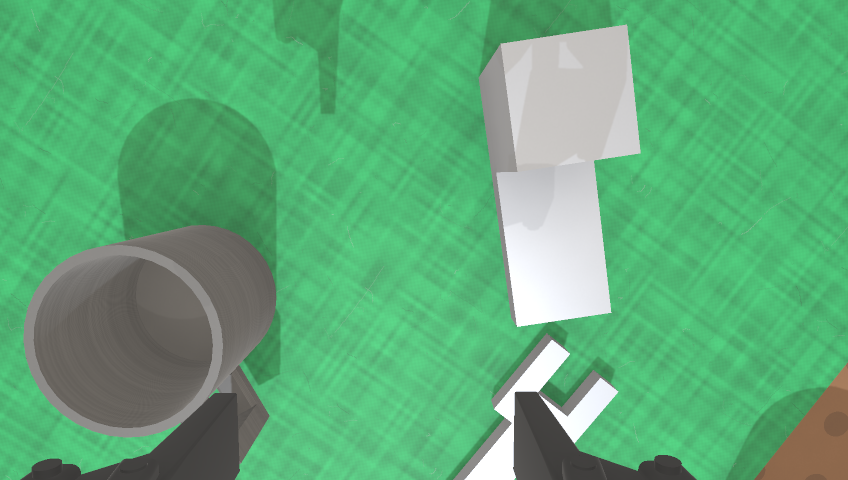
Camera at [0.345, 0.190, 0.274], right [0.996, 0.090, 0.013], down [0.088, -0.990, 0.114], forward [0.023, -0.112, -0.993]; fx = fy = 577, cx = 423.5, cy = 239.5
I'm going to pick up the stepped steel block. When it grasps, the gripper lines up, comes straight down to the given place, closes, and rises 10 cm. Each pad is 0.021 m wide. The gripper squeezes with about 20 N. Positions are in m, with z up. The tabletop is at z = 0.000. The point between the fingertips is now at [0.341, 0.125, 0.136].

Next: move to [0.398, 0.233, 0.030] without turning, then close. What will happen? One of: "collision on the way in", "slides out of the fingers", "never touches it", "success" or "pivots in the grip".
pivots in the grip
